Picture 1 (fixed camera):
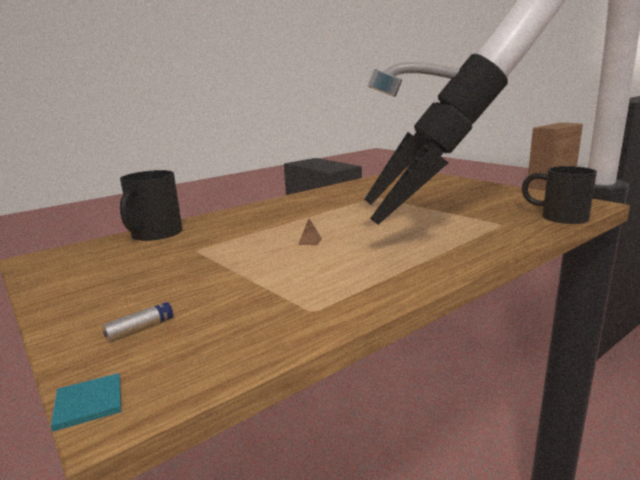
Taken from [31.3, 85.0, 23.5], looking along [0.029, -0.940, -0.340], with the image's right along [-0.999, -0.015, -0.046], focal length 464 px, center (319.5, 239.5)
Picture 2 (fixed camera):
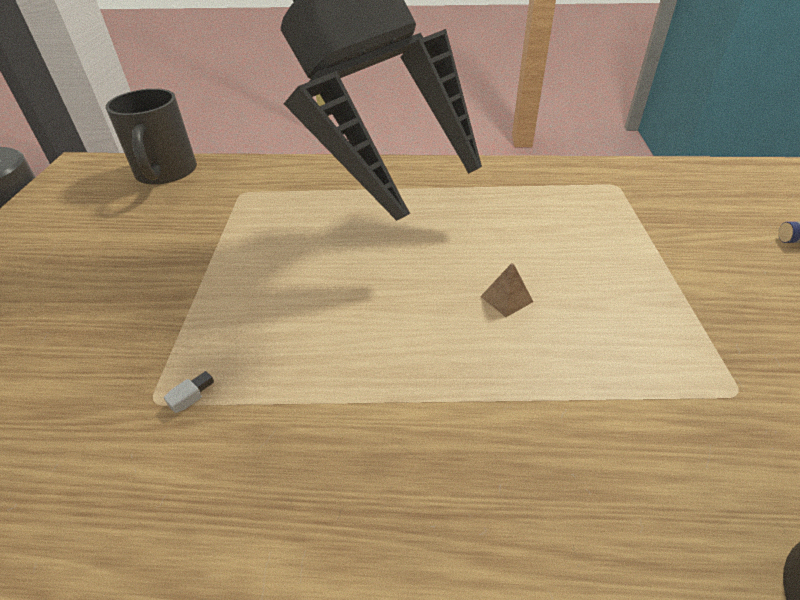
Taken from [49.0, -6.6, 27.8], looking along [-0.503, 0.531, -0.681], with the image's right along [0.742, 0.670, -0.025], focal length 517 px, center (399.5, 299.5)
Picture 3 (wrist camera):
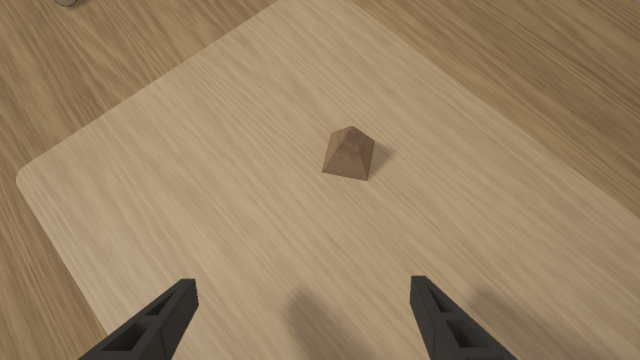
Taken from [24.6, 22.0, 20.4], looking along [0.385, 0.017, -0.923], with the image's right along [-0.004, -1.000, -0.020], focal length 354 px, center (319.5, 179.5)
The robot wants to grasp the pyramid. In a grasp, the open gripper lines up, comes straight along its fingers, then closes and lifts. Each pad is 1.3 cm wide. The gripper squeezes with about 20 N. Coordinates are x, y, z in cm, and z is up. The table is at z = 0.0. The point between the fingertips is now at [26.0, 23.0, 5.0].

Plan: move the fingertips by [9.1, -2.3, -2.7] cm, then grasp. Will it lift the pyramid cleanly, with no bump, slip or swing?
Yes.
